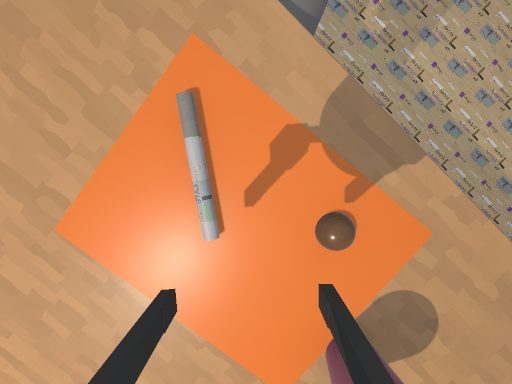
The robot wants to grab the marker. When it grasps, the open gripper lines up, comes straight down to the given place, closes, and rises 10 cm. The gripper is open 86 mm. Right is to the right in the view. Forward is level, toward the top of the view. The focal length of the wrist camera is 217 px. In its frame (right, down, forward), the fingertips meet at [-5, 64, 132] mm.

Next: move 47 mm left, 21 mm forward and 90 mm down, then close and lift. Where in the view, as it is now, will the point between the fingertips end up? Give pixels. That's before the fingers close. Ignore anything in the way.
[205, 223]

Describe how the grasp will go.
It's held firmly, and lifts cleanly.
